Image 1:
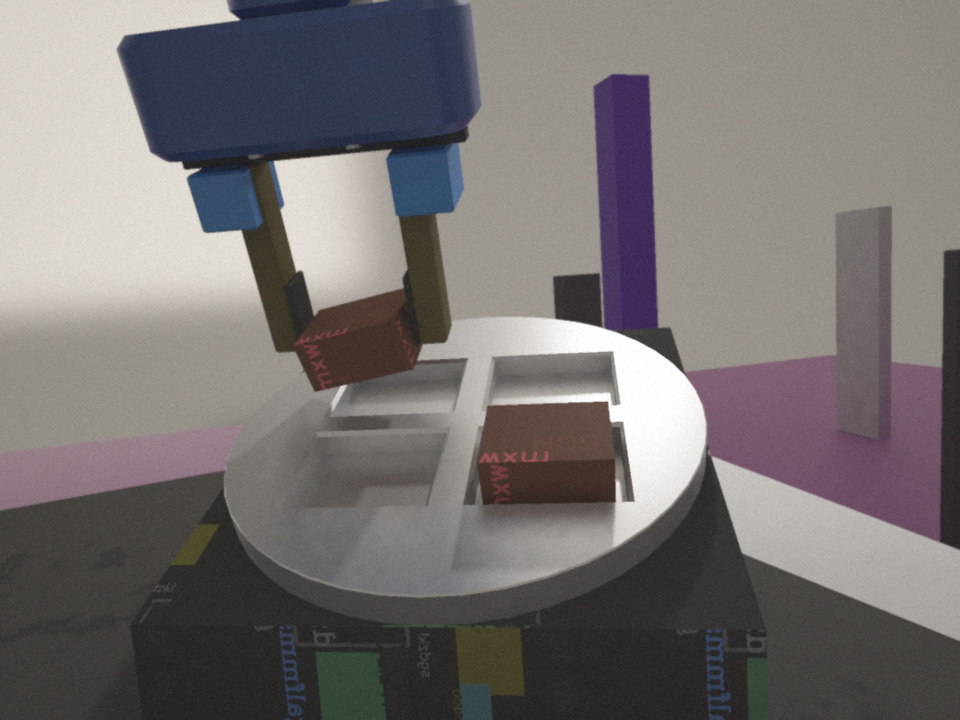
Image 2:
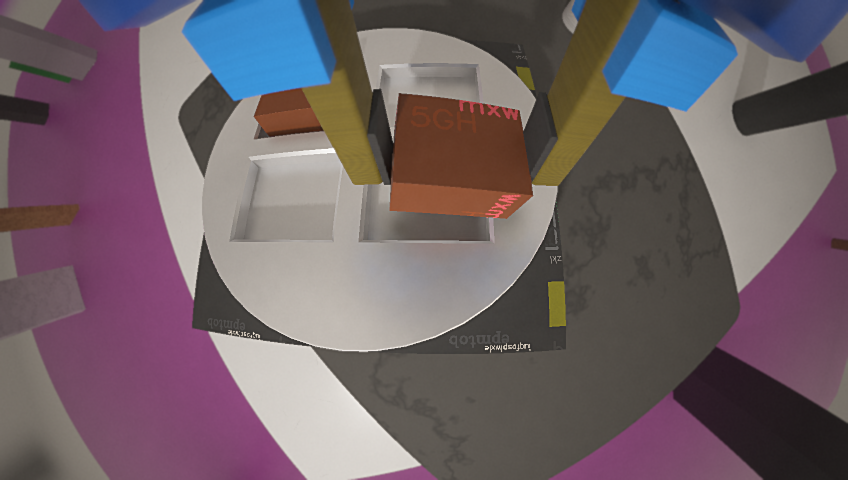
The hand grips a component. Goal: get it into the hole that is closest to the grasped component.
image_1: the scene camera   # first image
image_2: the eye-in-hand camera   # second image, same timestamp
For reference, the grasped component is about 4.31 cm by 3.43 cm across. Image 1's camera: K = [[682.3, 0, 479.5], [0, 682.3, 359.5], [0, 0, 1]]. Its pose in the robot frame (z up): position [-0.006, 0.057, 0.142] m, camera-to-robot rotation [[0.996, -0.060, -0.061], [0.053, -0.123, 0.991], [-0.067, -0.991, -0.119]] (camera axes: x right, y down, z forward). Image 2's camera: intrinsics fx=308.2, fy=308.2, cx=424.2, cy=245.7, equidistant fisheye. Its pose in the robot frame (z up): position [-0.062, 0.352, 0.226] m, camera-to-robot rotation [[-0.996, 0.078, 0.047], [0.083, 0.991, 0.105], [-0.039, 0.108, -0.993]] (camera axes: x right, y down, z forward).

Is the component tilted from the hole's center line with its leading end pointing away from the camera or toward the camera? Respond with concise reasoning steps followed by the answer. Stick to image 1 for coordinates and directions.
Leading end at x=373, y=360
20 mm back along its center line: x=355, y=318
If it were straight, that would be at x=364, y=317
The difference has a component of 1.1 px away from the camera
At about 0.95 px/mm, that's 1.1 / 0.95 = 1.2 mm
Its rear end leans asin(1.2 / 20) = 3° that way, so its leading end points toward the camera
Answer: Toward

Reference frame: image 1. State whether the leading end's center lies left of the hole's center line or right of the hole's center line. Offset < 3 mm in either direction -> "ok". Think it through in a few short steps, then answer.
Leading end at x=373, y=360, hole at x=399, y=385
Gap along the axis ≈ 13.6 mm
Pushed straight in, it lands at x=379, y=388
Its miss has a component of 20.7 px left
Scale that way ≈ 2.36 px/mm
Offset = 20.7 / 2.36 = 8.8 mm
Answer: Left

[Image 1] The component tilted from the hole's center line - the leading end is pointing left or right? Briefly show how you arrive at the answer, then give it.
Leading end at x=373, y=360
20 mm back along its center line: x=355, y=318
If it were straight, that would be at x=364, y=317
The difference has a component of 8.8 px left
At about 2.5 px/mm, that's 8.8 / 2.5 = 3.5 mm
Its rear end leans asin(3.5 / 20) = 10° that way, so its leading end points right
Answer: Right
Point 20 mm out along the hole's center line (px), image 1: x=391, y=344
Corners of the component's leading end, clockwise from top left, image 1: x=338, y=352, x=428, y=330, x=413, y=369, x=314, y=392
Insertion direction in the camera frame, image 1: [0.11, 0.88, 0.47]
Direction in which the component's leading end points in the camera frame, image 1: [0.30, 0.85, 0.43]
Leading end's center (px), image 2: x=449, y=172
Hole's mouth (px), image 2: x=426, y=190
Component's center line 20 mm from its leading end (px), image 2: x=463, y=142
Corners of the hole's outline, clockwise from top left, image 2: x=370, y=149, x=485, y=148, x=490, y=240, x=362, y=238
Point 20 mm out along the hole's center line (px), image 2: x=425, y=166
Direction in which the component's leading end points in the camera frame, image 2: [-0.15, 0.25, 0.96]
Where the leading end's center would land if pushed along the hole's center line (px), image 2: x=448, y=187
